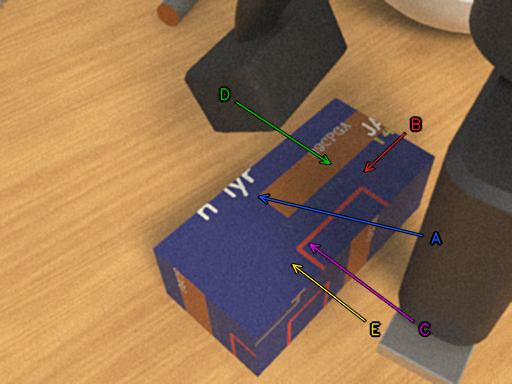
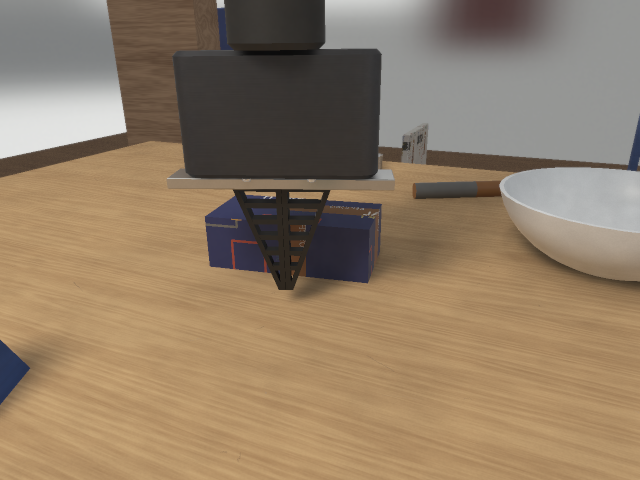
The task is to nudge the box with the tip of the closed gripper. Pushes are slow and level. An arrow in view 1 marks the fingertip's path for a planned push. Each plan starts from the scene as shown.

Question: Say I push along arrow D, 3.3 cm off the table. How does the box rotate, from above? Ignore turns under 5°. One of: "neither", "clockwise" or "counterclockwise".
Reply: clockwise

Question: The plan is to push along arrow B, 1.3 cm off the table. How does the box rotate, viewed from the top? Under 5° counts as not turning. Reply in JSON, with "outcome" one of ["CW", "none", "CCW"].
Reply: {"outcome": "none"}
